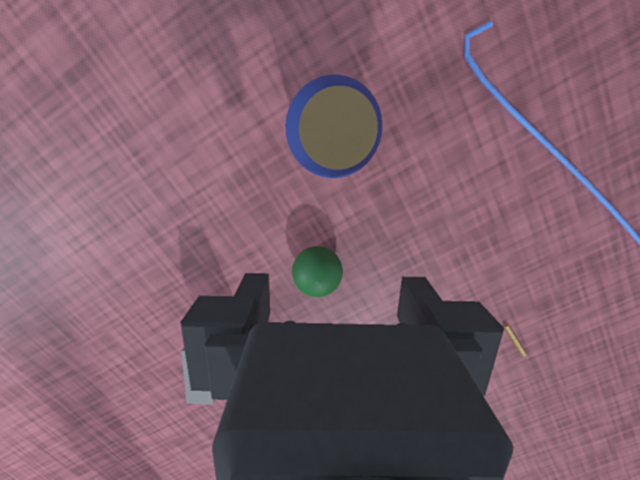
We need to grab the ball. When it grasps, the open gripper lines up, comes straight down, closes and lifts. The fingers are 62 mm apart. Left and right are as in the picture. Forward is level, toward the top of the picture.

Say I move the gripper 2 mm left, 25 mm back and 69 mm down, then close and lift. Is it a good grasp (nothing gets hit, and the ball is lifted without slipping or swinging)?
Yes.

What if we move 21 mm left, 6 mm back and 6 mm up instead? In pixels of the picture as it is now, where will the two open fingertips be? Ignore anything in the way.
(224, 310) and (356, 313)

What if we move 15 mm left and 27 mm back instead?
(242, 339) and (364, 341)

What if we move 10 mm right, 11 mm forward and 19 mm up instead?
(286, 293) and (436, 296)

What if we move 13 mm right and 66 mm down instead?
(302, 243) and (393, 246)
